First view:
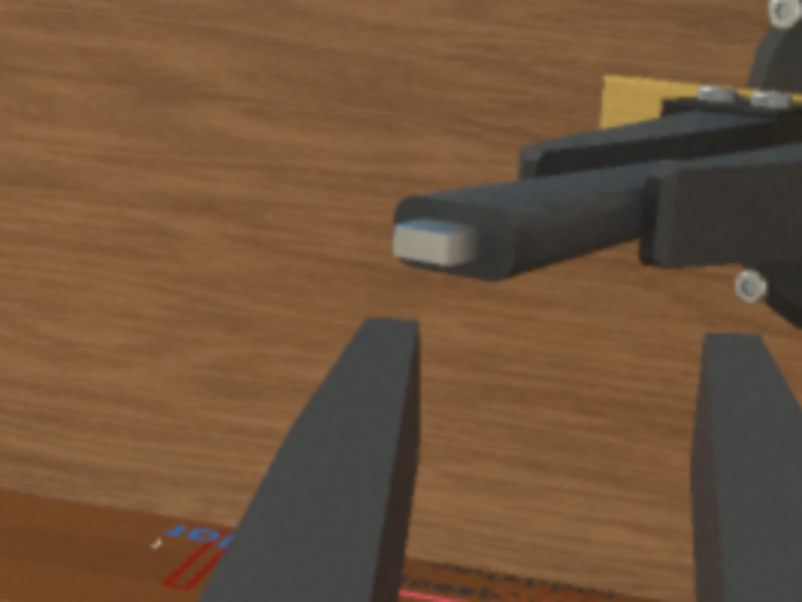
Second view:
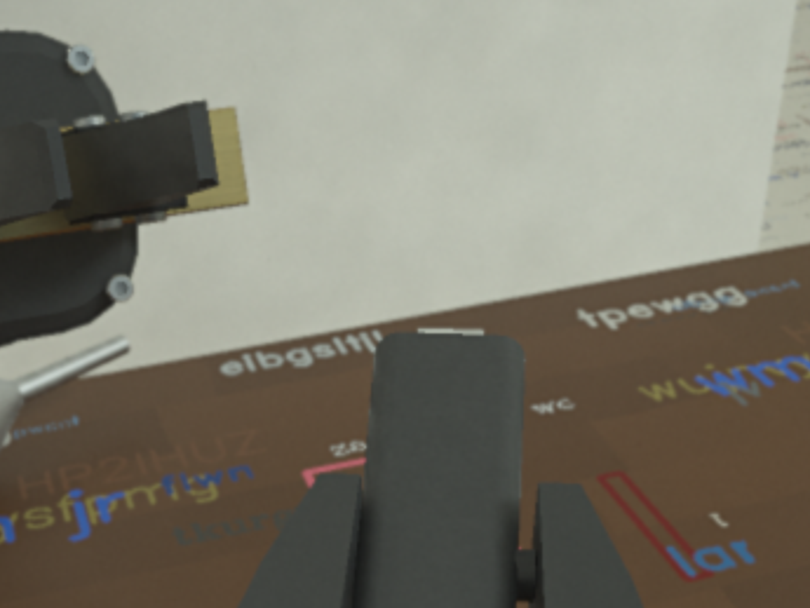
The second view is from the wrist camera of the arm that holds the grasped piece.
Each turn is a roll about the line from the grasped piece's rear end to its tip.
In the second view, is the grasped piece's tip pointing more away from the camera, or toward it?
Away
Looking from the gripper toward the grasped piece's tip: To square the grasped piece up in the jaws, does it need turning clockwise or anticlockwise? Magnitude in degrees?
0°
